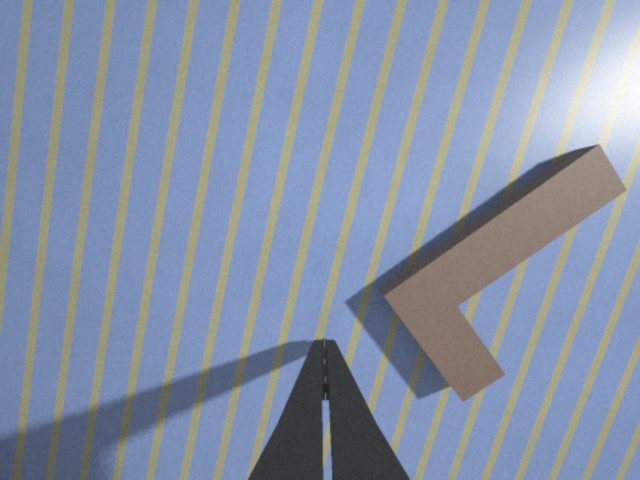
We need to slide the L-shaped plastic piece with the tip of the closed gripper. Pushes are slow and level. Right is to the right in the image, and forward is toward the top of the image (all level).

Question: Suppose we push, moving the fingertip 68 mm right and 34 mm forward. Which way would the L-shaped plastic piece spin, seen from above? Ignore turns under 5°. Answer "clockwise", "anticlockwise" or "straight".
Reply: straight

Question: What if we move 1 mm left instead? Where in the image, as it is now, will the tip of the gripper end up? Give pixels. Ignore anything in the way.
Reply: (321, 344)

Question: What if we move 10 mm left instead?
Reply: (304, 344)
